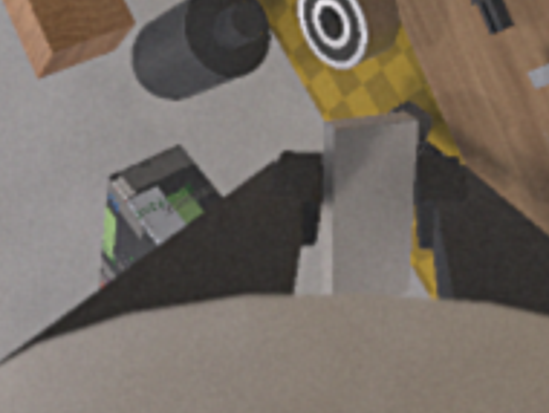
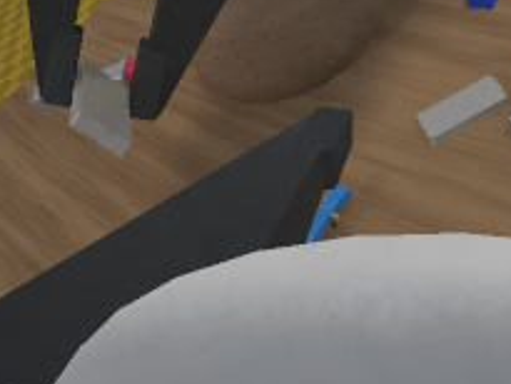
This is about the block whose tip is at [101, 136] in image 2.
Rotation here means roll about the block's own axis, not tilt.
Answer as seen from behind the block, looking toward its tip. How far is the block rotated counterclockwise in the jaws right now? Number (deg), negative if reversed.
26.0
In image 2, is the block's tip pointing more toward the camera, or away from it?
toward
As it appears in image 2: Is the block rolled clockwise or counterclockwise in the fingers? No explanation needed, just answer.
clockwise
